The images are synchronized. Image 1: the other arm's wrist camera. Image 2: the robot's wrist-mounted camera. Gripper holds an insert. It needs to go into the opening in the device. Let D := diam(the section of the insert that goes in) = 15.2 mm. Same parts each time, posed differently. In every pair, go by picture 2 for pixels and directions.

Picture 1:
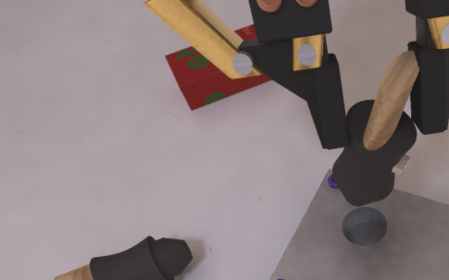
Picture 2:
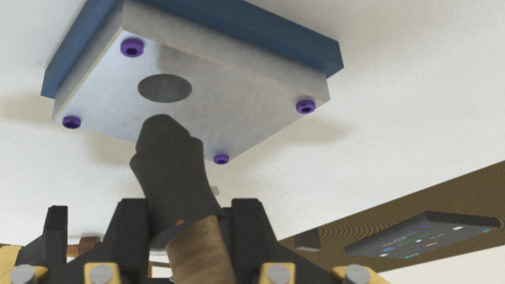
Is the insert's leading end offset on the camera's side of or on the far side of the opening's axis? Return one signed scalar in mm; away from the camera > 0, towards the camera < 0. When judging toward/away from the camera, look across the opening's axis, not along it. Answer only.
-4
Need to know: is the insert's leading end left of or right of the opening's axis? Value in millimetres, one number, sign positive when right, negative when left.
-2
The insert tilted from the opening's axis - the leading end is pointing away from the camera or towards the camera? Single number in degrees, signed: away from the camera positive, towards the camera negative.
1
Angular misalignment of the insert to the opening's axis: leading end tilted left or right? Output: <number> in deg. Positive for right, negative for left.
-16

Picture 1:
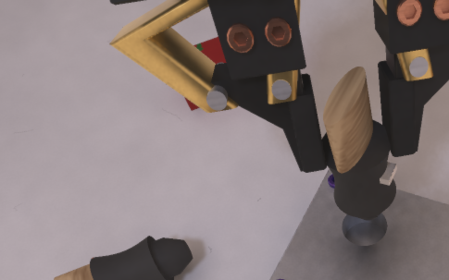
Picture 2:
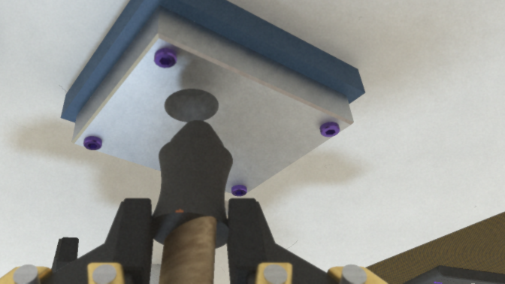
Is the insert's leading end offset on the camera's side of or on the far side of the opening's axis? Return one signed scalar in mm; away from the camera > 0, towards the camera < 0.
0
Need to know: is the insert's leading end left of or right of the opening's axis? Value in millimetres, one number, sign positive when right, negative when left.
2
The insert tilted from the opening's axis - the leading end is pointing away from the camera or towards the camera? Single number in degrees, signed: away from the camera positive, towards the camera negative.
3
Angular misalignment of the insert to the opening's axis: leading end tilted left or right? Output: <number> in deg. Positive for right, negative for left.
5

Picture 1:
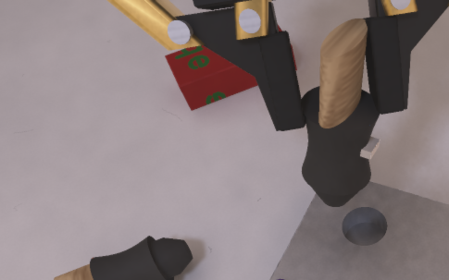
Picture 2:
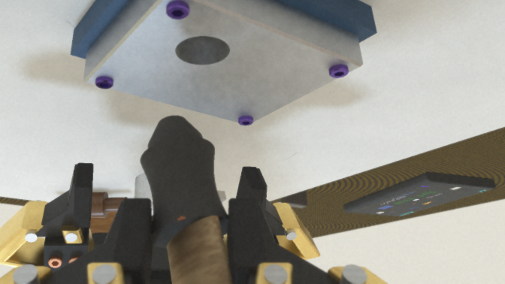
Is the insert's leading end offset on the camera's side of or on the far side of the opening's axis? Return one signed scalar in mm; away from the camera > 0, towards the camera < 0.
2
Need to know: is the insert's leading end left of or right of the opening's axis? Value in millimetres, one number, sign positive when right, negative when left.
-9
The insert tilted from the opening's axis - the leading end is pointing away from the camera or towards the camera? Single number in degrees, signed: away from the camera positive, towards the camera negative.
10
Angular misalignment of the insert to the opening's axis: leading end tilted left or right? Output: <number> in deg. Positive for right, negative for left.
-10
